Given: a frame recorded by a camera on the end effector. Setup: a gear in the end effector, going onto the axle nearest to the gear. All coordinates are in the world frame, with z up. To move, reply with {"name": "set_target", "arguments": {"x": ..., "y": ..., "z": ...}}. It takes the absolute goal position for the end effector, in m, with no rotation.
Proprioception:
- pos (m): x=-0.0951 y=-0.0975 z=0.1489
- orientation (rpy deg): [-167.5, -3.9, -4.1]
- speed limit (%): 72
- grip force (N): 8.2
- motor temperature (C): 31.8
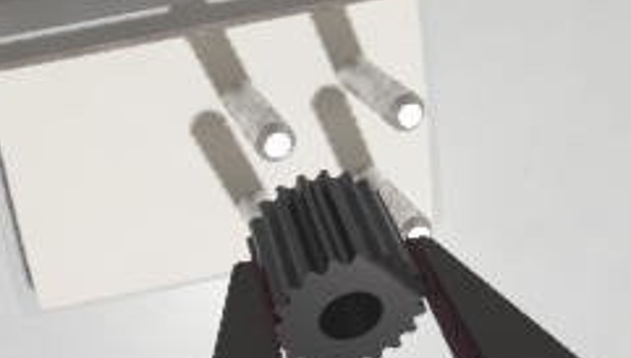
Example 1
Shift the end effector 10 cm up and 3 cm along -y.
{"name": "set_target", "arguments": {"x": -0.0951, "y": -0.1275, "z": 0.2489}}

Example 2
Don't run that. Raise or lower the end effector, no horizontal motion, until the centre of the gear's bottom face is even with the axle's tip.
{"name": "set_target", "arguments": {"x": -0.0951, "y": -0.0975, "z": 0.1088}}

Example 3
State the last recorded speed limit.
72%
